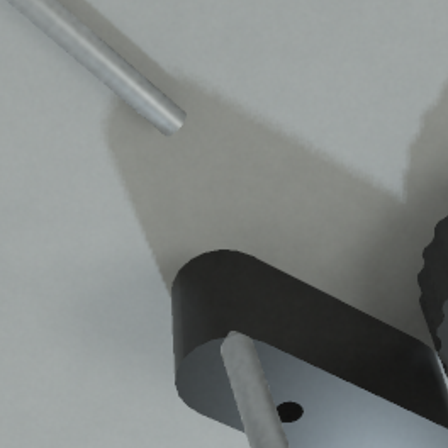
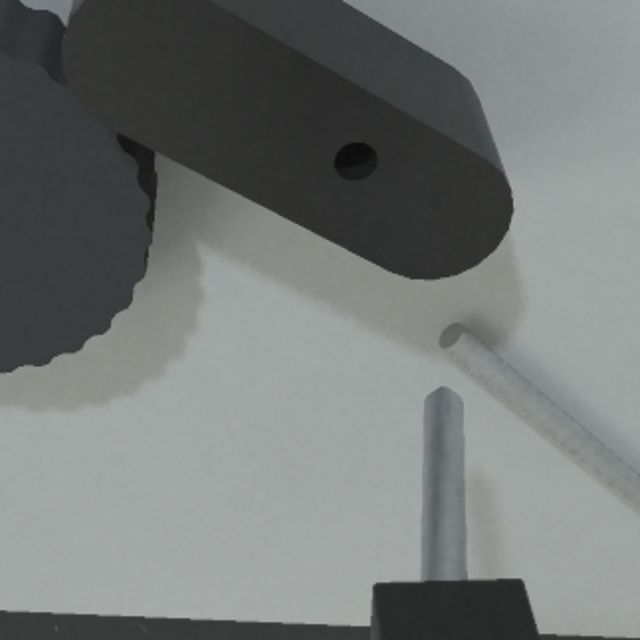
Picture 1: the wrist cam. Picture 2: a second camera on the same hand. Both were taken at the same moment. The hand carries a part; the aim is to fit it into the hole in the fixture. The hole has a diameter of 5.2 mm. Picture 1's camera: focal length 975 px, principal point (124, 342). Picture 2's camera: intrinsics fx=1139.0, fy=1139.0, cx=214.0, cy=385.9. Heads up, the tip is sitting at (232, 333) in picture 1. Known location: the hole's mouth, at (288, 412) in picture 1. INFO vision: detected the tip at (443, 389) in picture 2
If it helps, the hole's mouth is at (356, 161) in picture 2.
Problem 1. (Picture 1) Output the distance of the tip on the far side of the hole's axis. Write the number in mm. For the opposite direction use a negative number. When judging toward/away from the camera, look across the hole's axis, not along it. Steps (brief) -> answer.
Picture 1: tip at (232, 333), hole at (288, 412)
Picture 2: tip at (443, 389), hole at (356, 161)
Let g be the gap along the axis, d the offset away from picture 1's camera, and s the offset to the right in picture 1
s ≈ -7.0 mm
In picture 1 it looks -12.7 mm out along the axis: 0.72 g + 0.7 d + 0.02 s = -12.7
In picture 2 it looks 30.3 mm out along the axis: 0.51 g - 0.86 d - 0.03 s = 30.3
Solving: g = 10.5 mm, d = -28.8 mm
Answer: -28.8
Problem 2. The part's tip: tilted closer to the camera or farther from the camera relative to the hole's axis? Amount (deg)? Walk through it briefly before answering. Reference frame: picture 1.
If it were straight, the part would be seen about 41° from end-on
It's seen about 44° from end-on
Its tail end leans 44 - 41 = 3° farther from the camera, so its tip points closer to the camera
Answer: 3° closer
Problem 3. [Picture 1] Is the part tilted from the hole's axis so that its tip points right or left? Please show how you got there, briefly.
Tip at (232, 333)
20 mm back along its center line: (265, 433)
If it were straight, that would be at (243, 431)
The difference has a component of 20.7 px right
At about 7.59 px/mm, that's 20.7 / 7.59 = 2.7 mm
Its tail end leans asin(2.7 / 20) = 8° that way, so its tip points left
Answer: left
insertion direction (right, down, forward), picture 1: [0.01, -0.66, 0.75]
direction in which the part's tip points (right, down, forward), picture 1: [-0.14, -0.67, 0.73]
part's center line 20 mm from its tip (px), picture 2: (443, 500)
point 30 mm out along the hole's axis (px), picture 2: (381, 314)
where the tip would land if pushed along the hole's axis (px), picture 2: (432, 338)
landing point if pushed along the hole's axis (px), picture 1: (227, 290)
